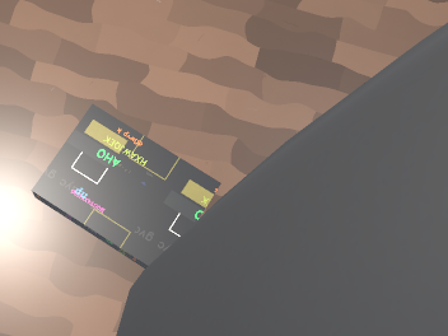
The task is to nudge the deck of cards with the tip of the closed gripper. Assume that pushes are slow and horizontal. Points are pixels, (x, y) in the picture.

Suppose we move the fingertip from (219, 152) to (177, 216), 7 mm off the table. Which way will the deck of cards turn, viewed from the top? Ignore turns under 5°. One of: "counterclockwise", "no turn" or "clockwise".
clockwise
